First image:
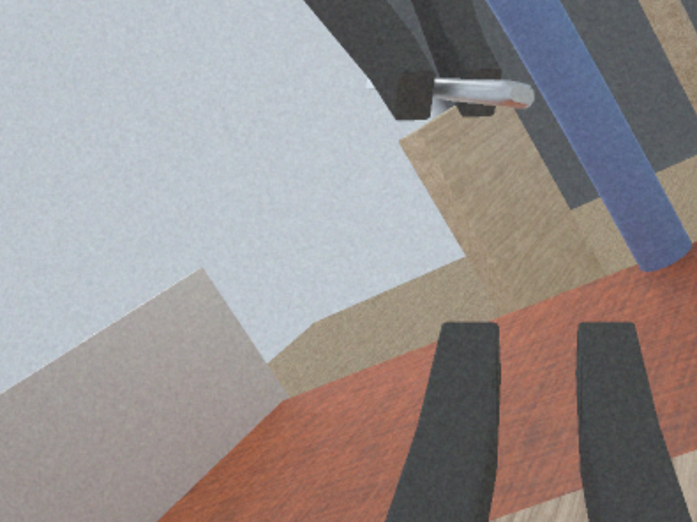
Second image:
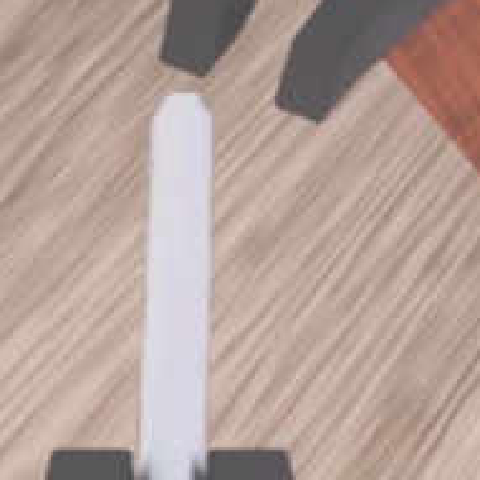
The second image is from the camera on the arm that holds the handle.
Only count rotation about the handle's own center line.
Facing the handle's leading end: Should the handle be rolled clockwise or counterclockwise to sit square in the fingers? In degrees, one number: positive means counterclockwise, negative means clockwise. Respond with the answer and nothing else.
+13
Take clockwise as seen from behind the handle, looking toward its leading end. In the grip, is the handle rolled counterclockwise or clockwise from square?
Counterclockwise
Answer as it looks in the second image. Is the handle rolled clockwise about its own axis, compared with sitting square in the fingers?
No
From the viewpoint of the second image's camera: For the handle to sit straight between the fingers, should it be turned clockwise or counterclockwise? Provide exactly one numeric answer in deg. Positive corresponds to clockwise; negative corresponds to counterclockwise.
+13
